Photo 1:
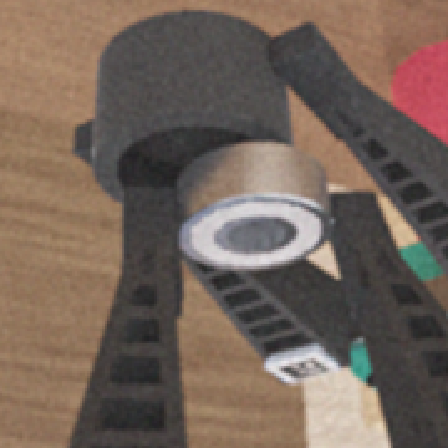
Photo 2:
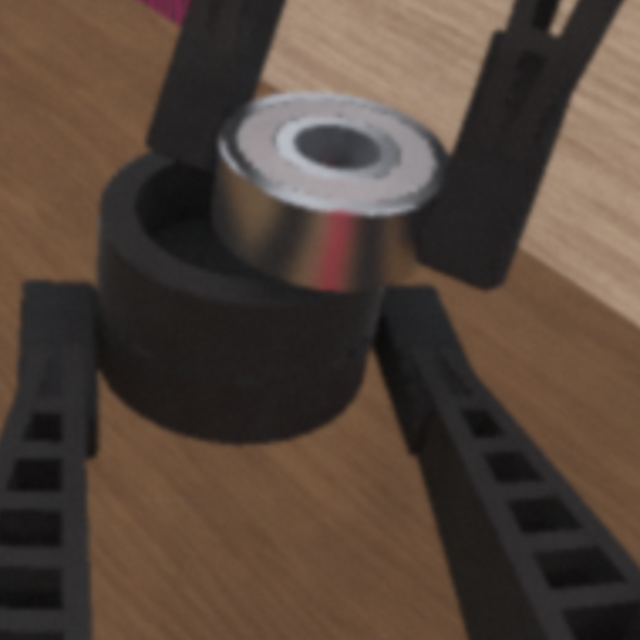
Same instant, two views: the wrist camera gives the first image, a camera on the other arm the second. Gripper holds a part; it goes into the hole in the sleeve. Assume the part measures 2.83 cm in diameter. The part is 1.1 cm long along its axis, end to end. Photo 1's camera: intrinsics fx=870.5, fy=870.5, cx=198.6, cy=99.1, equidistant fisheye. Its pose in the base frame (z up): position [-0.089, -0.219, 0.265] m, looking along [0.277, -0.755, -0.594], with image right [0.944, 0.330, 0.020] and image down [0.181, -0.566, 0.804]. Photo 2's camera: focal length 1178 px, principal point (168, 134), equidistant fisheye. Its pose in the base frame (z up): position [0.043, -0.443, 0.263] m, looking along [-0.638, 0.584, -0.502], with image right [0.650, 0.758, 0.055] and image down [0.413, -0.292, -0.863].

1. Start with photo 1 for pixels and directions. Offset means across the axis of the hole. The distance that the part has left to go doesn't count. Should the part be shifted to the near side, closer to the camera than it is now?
Yes
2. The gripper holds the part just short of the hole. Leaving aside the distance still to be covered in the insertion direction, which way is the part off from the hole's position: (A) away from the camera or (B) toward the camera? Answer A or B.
A
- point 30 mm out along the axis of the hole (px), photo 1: (199, 319)
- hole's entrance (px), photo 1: (194, 171)
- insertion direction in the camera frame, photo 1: [-0.03, -0.80, 0.60]
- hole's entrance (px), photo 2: (248, 211)
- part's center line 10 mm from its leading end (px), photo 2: (336, 152)
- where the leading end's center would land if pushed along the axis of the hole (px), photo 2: (321, 241)
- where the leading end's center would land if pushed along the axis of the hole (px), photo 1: (250, 171)
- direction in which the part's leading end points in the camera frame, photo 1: [-0.03, -0.79, 0.61]
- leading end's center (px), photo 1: (251, 185)
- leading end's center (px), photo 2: (324, 221)
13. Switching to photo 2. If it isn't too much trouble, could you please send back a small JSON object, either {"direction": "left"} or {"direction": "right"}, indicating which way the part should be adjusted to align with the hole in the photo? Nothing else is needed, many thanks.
{"direction": "left"}
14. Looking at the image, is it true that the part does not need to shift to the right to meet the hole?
Yes
